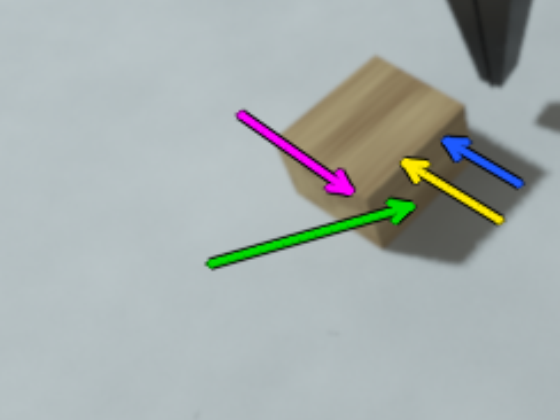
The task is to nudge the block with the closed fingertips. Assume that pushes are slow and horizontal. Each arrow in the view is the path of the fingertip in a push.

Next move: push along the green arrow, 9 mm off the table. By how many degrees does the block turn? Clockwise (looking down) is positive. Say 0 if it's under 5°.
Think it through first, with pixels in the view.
The push goes from (210, 263) to (410, 206).
In the view, it goes mostly right.
The center of mass is at (378, 150). Projected to the push's height, it's at (380, 155).
The push's line passes below the center of mass.
Pushing right, below the center of mass, turns it counterclockwise.
Answer: -35
